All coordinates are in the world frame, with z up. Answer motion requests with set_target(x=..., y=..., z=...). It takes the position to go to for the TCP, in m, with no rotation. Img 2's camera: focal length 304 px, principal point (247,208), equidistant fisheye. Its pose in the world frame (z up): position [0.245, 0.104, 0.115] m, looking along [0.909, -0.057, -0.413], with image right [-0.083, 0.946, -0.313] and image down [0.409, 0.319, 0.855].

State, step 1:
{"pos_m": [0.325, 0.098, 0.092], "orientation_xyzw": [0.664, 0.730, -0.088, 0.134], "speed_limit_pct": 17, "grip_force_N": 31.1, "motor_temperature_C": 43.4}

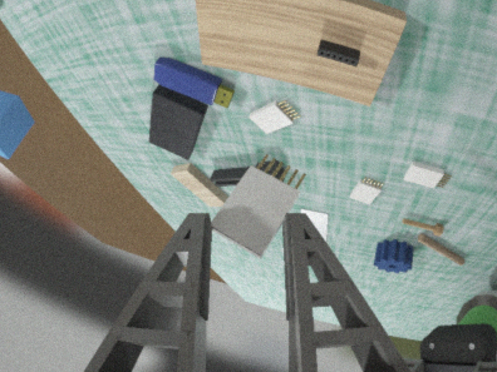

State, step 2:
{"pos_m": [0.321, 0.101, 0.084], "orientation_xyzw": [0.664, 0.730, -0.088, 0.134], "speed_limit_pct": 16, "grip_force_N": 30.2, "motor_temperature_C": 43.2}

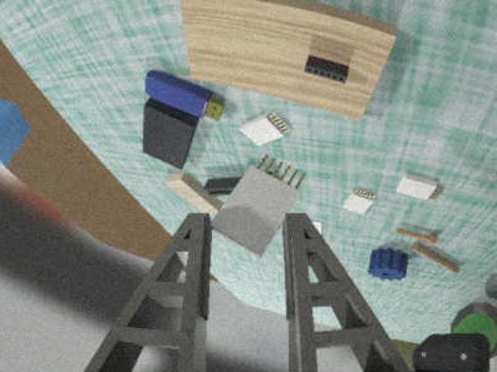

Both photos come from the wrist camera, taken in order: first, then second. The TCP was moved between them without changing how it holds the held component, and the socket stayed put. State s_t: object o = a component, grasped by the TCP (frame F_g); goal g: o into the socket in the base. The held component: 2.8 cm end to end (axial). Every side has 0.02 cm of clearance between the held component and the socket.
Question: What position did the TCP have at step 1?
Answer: [0.325, 0.098, 0.092]

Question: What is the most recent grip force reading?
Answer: 30.2 N

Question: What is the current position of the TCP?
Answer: [0.321, 0.101, 0.084]
